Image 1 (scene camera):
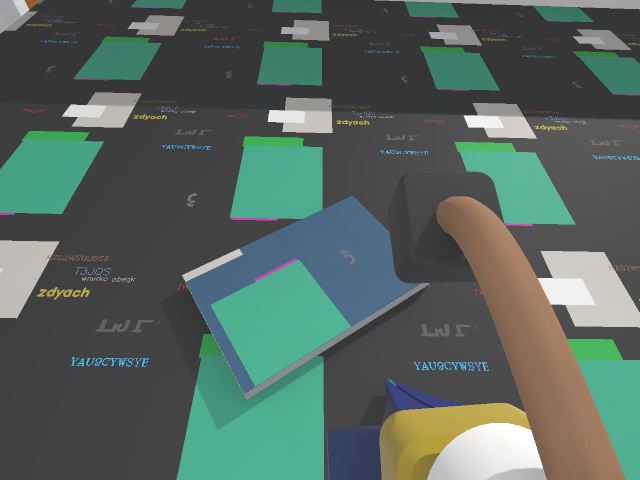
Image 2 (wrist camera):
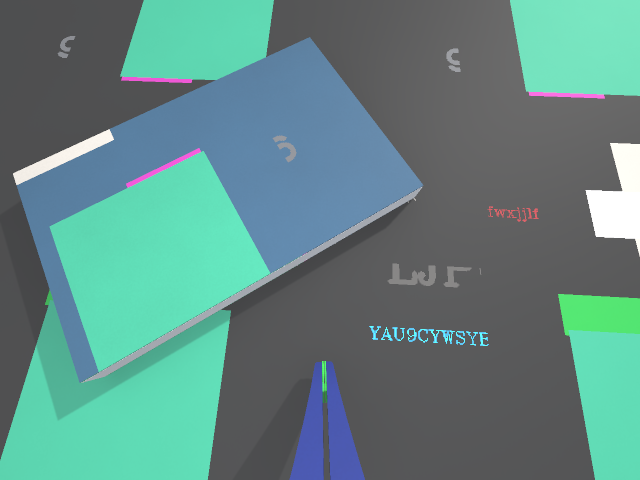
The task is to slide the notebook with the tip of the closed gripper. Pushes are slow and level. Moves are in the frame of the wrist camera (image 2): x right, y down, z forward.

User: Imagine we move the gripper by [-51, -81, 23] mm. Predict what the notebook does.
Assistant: It slides along with almost no turn.
